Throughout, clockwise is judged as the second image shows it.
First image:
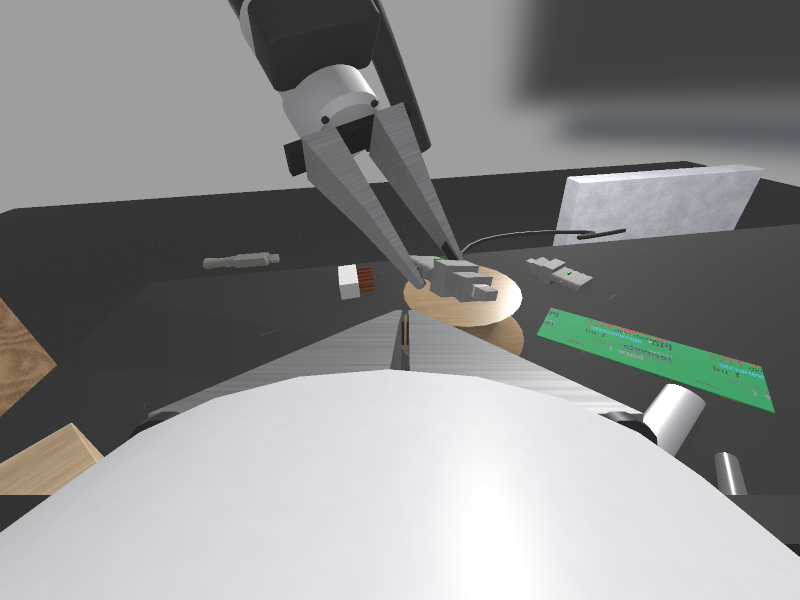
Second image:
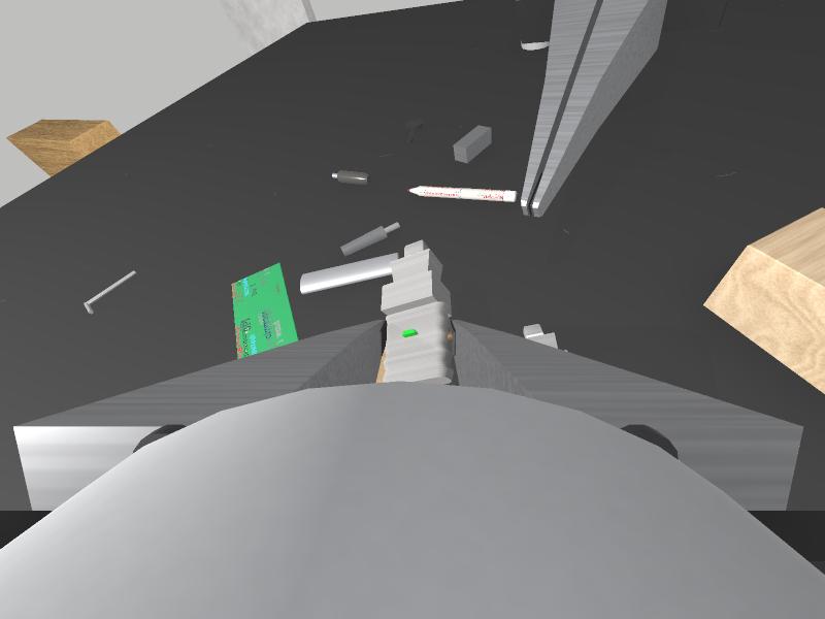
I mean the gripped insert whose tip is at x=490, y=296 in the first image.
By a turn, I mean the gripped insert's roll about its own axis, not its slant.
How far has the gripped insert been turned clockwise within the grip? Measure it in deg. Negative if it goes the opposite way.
-28

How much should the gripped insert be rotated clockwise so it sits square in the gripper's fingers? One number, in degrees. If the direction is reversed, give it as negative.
28
